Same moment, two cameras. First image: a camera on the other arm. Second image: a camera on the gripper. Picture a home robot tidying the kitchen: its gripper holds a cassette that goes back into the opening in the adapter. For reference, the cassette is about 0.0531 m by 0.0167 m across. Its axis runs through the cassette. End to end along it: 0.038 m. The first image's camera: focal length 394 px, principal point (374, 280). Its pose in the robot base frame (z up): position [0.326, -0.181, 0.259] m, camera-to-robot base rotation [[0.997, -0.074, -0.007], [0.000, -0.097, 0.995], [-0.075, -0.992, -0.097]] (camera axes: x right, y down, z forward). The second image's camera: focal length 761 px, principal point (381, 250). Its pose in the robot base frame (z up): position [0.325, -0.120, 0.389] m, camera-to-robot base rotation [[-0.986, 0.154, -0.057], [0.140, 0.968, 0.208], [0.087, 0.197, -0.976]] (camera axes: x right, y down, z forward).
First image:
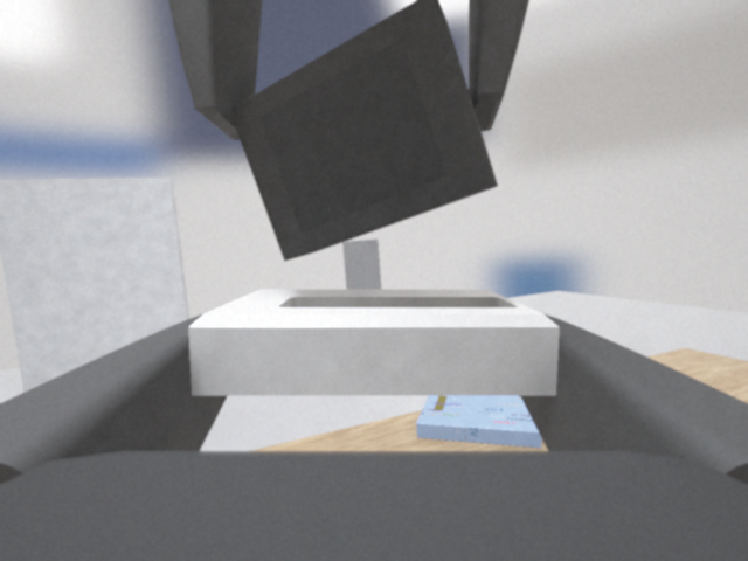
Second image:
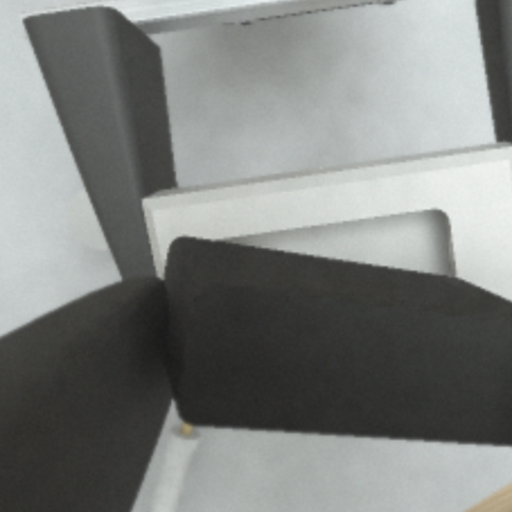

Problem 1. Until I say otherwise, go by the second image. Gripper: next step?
Swing the cassette's tail end 19° left and 2° down in the image, pivoting on its leading end. Turn it 20° counterclockwise, as seen from its tail end. Move the cassette 2.4 mm left and 1.8 mm up in the image. Then slide it straight in.
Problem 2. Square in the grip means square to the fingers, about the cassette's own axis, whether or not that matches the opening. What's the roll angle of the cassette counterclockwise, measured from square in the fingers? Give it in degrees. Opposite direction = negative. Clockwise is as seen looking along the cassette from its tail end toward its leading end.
-12
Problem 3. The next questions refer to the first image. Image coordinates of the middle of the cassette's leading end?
(387, 225)
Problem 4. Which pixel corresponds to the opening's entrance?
(396, 301)
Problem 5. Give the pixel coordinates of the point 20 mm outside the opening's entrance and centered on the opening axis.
(396, 217)
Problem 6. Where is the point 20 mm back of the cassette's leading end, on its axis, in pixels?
(359, 144)
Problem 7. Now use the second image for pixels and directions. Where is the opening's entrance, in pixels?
(315, 271)
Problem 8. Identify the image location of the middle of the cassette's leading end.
(321, 305)
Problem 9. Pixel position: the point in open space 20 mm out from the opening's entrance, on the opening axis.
(306, 298)
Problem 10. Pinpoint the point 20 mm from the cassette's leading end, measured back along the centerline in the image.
(358, 336)
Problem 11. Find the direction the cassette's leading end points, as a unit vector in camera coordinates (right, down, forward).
[-0.34, -0.16, 0.93]
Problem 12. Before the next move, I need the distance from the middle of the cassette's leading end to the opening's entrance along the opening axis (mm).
18.3
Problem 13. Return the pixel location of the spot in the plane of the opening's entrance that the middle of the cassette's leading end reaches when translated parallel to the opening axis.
(327, 279)
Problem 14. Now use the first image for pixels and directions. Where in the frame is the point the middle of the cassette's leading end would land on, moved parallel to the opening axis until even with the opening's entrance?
(386, 300)
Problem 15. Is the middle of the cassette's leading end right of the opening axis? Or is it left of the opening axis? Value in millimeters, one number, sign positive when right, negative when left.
-2.2
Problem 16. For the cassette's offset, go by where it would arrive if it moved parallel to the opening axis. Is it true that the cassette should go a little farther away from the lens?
No
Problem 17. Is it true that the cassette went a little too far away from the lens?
Yes
